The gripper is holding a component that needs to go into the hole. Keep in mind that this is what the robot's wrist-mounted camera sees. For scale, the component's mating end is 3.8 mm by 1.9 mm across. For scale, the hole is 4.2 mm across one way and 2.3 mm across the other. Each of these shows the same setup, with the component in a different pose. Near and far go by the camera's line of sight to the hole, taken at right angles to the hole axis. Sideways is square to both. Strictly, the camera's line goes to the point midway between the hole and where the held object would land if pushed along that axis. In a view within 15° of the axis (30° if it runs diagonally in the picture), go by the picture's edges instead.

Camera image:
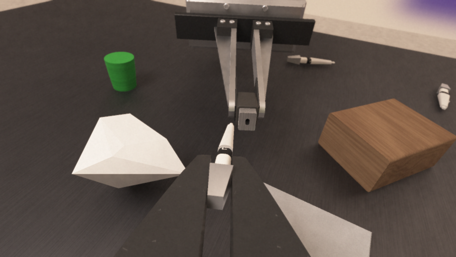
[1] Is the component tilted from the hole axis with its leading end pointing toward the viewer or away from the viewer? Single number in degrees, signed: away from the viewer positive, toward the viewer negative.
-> +9

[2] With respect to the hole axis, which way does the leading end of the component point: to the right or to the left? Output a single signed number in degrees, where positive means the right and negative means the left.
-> +4

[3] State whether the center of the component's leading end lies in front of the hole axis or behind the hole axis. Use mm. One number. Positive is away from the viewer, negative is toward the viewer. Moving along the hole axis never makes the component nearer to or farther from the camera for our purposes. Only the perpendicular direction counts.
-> -0.6

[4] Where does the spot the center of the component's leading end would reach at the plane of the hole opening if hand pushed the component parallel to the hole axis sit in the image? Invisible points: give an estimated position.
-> (231, 121)

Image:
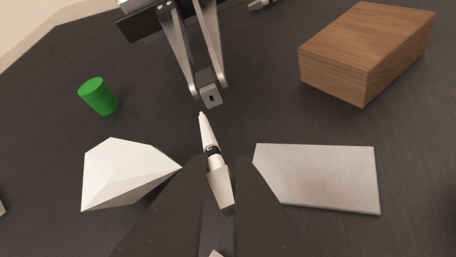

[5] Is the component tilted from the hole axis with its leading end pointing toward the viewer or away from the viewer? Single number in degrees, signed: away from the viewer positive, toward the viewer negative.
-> +3

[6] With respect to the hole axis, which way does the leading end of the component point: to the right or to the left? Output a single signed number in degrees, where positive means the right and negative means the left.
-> -4

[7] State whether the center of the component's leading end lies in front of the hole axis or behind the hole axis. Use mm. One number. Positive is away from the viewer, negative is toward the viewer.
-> +1.5

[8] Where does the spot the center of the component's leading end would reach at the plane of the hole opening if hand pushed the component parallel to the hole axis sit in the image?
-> (200, 102)

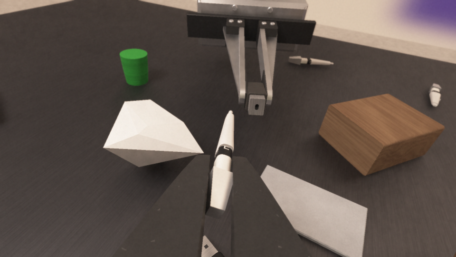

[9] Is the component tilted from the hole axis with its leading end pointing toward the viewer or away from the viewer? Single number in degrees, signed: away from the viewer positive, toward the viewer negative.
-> -3

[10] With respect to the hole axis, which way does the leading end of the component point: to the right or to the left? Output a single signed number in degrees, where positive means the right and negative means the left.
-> +5

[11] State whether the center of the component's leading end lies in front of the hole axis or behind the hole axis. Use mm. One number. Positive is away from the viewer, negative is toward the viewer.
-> -10.4

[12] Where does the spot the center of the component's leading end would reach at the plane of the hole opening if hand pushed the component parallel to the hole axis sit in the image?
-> (230, 94)

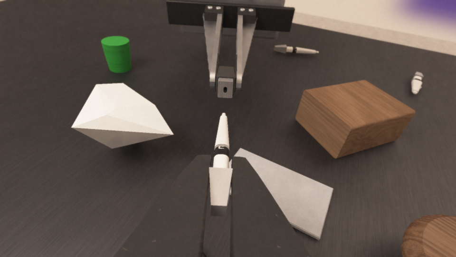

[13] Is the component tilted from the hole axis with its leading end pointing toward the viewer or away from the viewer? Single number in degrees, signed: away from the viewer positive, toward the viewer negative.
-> 0

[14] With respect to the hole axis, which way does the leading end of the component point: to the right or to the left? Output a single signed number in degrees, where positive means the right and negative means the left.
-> 0

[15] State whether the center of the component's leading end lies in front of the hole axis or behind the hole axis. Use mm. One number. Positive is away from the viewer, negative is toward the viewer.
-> 0.0

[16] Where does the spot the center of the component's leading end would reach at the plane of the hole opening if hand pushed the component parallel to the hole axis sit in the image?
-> (225, 89)

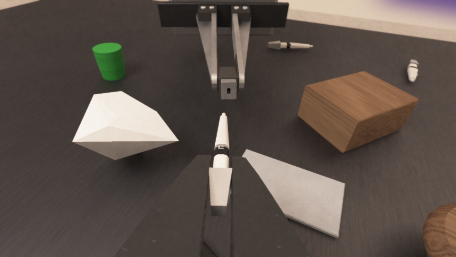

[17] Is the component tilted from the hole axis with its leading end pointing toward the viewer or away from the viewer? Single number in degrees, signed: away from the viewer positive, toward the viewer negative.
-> 0

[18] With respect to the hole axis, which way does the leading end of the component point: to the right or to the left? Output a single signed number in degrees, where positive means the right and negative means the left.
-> +4

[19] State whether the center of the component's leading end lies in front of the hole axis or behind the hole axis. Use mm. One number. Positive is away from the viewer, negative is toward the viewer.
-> +1.1

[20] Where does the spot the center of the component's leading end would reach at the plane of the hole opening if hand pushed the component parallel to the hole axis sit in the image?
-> (222, 93)

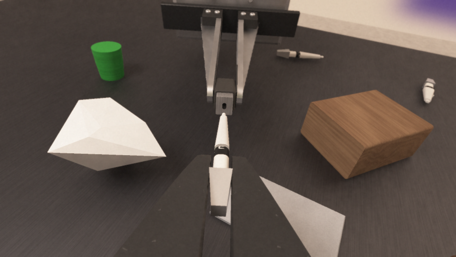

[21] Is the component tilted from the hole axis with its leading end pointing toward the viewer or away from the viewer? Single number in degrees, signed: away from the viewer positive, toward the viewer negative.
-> 0

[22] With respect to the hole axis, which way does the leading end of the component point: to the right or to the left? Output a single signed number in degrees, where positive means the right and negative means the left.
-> 0

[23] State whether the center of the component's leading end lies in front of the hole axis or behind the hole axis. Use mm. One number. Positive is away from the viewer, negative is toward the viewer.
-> 0.0

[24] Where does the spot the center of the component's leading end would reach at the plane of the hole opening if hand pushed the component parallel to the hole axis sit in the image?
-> (224, 106)

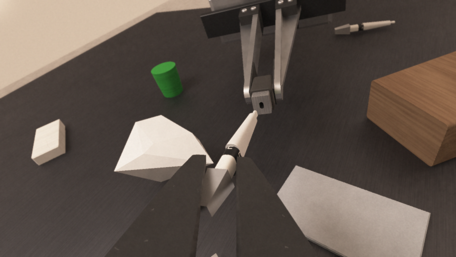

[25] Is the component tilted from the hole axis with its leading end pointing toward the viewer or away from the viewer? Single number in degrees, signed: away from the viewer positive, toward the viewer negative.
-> -4

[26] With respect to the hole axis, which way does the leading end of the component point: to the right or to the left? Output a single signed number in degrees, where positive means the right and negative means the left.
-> +11

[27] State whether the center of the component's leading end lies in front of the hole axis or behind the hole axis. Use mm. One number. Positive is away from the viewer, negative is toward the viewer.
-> -0.4

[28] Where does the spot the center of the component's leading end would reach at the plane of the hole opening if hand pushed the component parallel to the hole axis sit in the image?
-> (257, 104)

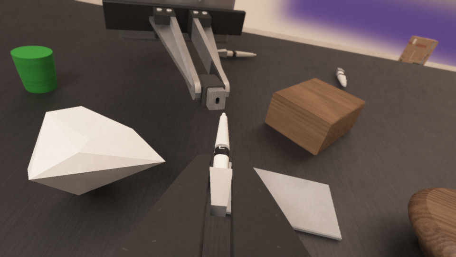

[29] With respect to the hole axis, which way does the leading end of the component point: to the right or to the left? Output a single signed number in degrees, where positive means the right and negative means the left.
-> +18

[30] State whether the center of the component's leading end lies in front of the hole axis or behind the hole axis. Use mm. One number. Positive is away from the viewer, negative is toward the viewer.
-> +2.6

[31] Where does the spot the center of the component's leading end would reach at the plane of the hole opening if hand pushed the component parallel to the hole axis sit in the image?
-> (216, 105)
